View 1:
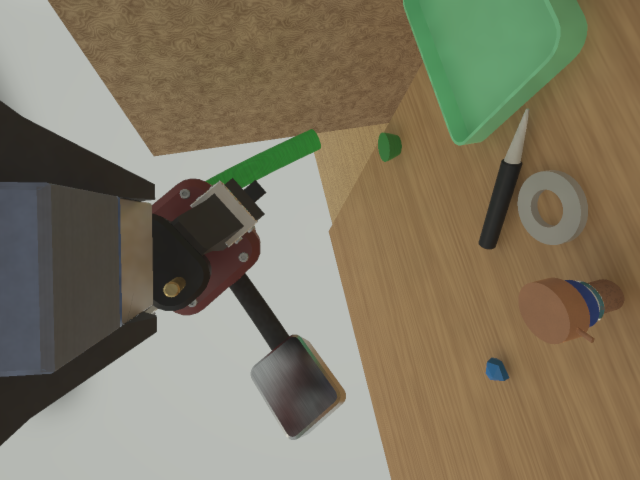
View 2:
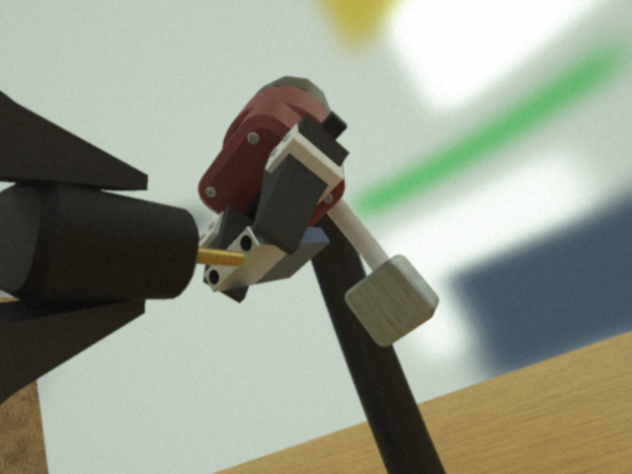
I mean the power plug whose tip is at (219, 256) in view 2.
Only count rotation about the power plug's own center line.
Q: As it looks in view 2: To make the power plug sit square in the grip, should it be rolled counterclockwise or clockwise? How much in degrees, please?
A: 0°
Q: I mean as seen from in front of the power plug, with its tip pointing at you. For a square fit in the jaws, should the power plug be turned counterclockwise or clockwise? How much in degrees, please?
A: 0°
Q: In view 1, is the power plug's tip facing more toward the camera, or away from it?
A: Toward
